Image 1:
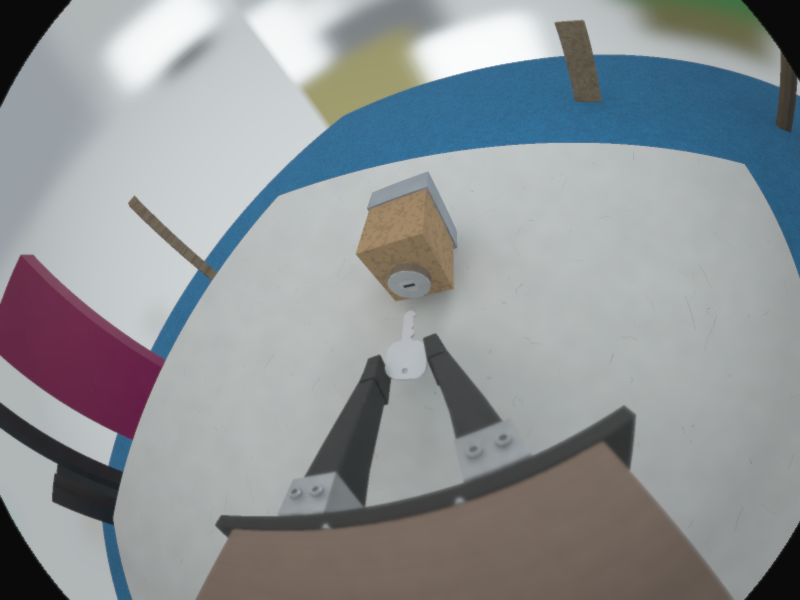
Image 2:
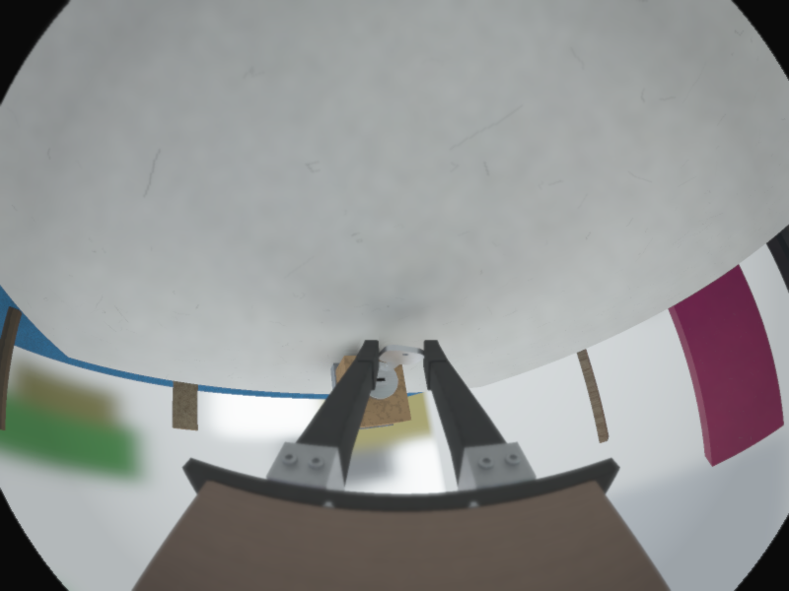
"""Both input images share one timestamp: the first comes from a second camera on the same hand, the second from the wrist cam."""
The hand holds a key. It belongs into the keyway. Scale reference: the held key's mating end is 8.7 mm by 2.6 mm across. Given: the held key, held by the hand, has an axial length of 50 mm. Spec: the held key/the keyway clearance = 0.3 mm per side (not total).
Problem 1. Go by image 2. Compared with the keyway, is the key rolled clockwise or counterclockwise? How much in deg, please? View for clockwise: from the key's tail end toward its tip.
Clockwise, 12 deg

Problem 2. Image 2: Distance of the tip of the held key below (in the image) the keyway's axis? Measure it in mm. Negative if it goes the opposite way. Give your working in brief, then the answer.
Tip at (384, 369), keyway at (379, 379)
Gap along the axis ≈ 21.0 mm
Pushed straight in, it lands at (377, 375)
Its miss has a component of 4.1 px up in the image
Scale that way ≈ 1.16 px/mm
Offset = 4.1 / 1.16 = 3.5 mm
Answer: -3.5

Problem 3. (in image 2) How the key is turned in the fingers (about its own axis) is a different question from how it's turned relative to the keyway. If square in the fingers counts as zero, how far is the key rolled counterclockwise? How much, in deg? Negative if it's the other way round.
-2
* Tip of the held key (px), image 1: (410, 311)
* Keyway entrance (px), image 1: (409, 285)
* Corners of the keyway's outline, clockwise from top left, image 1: (402, 285), (413, 283), (415, 285), (404, 288)
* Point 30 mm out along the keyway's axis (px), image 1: (405, 320)
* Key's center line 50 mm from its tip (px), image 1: (404, 379)
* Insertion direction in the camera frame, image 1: [0.09, -0.82, 0.57]
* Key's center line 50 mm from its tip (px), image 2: (408, 349)
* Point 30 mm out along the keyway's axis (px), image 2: (391, 371)
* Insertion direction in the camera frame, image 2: [-0.35, 0.47, 0.81]
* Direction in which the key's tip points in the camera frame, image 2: [-0.34, 0.47, 0.82]
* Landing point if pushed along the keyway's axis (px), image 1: (413, 288)
